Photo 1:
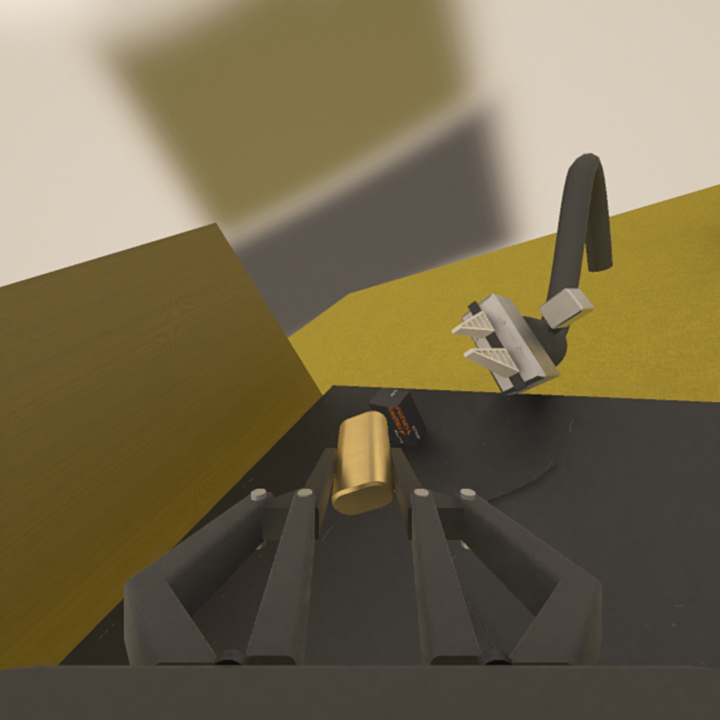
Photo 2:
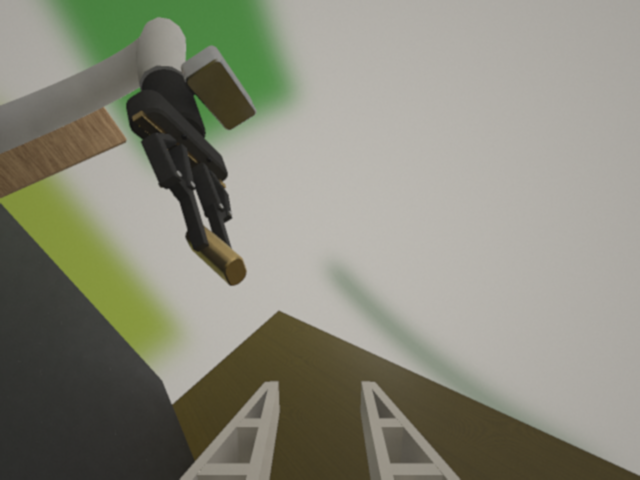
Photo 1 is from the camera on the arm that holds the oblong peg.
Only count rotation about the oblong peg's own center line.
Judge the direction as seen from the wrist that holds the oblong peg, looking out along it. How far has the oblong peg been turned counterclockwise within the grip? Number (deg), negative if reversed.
24.7
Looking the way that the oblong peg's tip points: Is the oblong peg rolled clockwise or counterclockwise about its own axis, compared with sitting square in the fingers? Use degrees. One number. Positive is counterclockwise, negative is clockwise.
24.7
